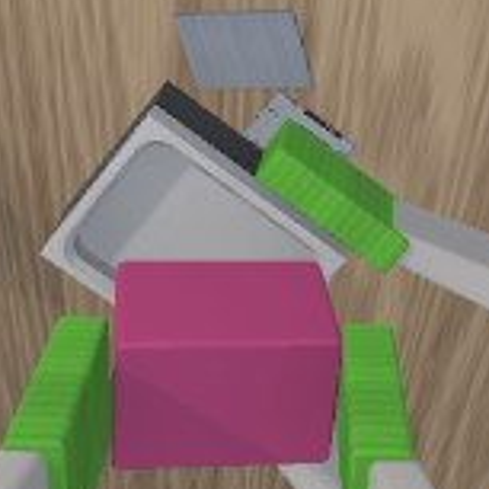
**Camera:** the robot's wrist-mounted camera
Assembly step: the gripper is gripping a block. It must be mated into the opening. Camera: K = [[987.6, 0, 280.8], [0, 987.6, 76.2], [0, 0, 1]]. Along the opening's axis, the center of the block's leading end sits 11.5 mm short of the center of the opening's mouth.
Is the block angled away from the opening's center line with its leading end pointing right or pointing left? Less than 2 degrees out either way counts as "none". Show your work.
Leading end at (216, 318)
20 mm back along its center line: (225, 400)
If it were straight, that would be at (204, 388)
The difference has a component of 23.1 px right
At about 6.71 px/mm, that's 23.1 / 6.71 = 3.4 mm
Its tail end leans asin(3.4 / 20) = 10° that way, so its leading end points left
So: Left
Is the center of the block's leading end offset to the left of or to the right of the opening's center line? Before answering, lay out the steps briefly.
Leading end at (216, 318), opening at (193, 258)
Gap along the axis ≈ 11.5 mm
Pushed straight in, it lands at (221, 284)
Its miss has a component of 33.1 px right
Scale that way ≈ 5.61 px/mm
Offset = 33.1 / 5.61 = 5.9 mm
So: Right
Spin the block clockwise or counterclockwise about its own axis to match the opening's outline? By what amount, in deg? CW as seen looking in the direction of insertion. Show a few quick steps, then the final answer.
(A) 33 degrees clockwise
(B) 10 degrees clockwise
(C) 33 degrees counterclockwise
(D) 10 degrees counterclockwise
Across its leading end, its midline runs from (118, 319) to (310, 317)
Matched to the opening, that would run from (136, 273) to (290, 359)
So it's rolled about 33° counterclockwise
So: A
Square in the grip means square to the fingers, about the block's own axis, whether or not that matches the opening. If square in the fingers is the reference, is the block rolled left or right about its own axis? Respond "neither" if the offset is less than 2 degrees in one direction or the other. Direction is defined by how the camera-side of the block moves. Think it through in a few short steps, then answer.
Across its leading end, its midline runs from (118, 319) to (310, 317)
Square in the fingers, that would run from (118, 325) to (311, 311)
So it's rolled about 4° right
So: Right
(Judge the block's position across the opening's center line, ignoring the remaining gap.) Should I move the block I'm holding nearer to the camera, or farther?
I should move it nearer.
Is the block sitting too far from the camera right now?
Yes
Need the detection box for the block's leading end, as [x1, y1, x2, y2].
[117, 261, 317, 373]
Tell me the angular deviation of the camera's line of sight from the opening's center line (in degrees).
28
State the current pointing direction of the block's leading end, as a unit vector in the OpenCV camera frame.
[-0.13, -0.39, 0.91]
